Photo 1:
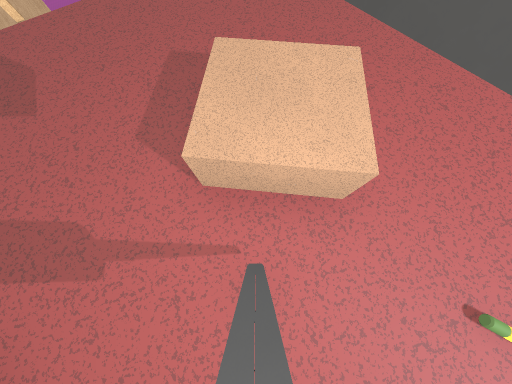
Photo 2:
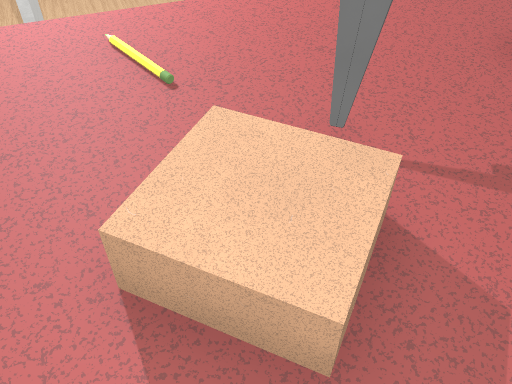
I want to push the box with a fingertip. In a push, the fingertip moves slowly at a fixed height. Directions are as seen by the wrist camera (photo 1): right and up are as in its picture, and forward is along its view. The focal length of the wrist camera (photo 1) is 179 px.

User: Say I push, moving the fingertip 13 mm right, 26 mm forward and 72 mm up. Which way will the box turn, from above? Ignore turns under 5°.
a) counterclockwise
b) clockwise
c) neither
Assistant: c

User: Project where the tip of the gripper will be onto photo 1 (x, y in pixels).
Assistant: (271, 166)

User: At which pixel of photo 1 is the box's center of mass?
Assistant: (279, 118)
